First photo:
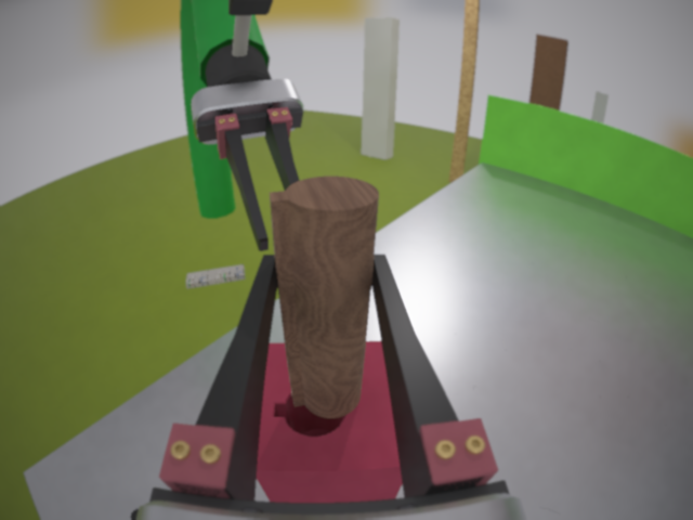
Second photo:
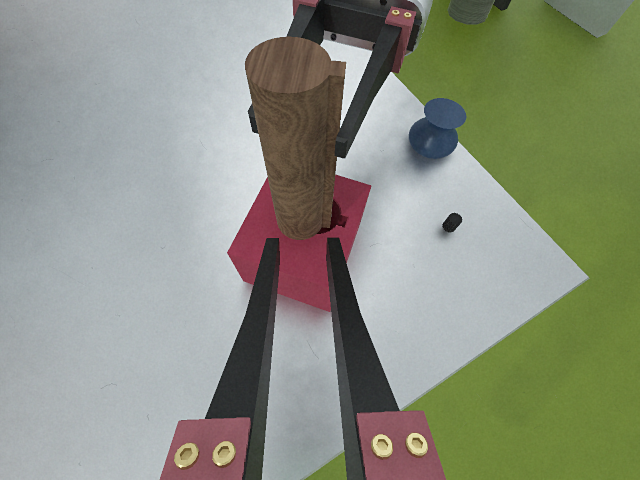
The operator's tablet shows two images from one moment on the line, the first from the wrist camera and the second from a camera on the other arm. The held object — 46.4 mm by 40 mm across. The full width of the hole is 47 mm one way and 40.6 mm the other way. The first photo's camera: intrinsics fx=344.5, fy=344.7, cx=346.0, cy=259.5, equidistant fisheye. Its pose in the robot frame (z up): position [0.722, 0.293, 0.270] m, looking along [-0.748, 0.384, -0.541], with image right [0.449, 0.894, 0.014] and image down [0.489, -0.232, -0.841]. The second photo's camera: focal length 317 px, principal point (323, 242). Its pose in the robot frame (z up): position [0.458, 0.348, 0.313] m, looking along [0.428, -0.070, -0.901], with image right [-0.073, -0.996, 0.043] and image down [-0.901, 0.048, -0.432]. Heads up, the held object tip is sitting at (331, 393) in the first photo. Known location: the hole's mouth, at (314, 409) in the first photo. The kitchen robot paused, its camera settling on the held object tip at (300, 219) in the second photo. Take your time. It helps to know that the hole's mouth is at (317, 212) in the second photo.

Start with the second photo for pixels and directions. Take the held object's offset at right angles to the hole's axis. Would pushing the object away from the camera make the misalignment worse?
No

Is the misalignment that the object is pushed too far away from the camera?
No

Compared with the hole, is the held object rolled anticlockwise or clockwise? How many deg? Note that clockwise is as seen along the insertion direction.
anticlockwise, 13°

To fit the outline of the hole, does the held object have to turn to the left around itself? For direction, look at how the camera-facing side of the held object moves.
yes

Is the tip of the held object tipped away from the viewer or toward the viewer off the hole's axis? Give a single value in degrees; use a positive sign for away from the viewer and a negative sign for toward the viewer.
0

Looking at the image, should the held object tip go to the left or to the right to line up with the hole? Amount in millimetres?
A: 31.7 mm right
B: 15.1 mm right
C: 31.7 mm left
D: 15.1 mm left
B

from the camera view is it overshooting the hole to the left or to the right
to the left

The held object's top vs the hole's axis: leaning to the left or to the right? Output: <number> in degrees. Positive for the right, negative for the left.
-1
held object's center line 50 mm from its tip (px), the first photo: (331, 344)
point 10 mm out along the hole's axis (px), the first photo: (313, 401)
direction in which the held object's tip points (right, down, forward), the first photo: [-0.03, 0.84, 0.54]
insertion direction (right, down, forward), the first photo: [-0.01, 0.84, 0.54]
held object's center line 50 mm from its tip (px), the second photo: (297, 184)
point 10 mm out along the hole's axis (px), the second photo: (317, 206)
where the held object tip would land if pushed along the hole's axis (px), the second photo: (300, 219)
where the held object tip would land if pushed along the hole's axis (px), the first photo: (331, 394)

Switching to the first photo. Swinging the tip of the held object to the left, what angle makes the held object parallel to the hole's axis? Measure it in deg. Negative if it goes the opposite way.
-1
